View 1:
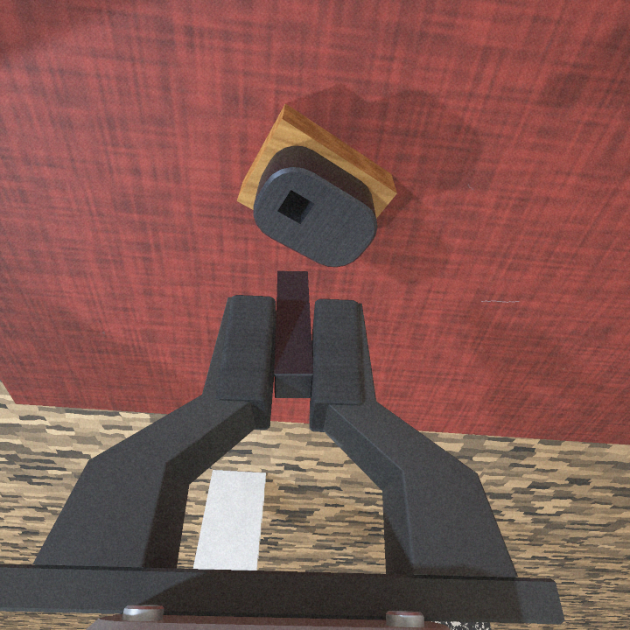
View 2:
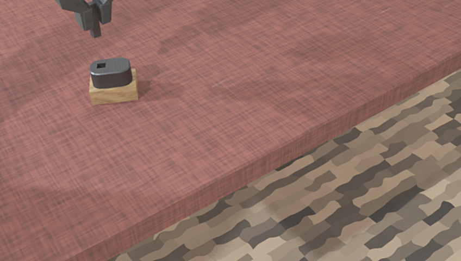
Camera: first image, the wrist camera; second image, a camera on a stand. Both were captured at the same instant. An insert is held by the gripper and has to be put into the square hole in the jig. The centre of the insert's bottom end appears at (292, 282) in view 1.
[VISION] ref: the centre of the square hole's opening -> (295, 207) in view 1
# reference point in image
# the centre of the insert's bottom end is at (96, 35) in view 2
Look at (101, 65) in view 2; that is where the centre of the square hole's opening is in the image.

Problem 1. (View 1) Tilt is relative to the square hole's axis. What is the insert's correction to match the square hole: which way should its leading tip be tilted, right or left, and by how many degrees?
Right, 3.1 degrees
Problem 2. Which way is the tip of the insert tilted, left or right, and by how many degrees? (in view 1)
Left, 3.1 degrees
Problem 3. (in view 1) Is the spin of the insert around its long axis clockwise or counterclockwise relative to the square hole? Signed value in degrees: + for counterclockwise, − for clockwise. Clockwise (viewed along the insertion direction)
+29.3
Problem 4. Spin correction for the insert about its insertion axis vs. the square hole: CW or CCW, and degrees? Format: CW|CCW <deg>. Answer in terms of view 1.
CW 29.3
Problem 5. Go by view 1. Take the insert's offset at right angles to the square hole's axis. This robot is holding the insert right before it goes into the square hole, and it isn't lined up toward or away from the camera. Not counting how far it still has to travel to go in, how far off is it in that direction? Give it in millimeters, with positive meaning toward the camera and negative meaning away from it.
-3 mm
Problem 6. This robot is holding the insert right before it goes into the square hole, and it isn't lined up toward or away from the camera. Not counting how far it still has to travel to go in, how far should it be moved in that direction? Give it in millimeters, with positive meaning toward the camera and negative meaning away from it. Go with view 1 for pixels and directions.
+3 mm
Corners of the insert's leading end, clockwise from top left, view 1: (277, 270), (307, 270), (306, 294), (277, 293)
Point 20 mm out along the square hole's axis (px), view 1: (293, 239)
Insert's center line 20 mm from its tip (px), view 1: (292, 333)
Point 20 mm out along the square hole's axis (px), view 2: (97, 49)
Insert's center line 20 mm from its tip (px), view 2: (93, 18)
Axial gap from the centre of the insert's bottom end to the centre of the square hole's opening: 38 mm
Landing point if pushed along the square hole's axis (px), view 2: (102, 66)
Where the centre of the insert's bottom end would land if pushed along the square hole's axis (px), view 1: (297, 214)
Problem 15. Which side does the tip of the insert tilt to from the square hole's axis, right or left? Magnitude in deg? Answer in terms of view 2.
2.8° left
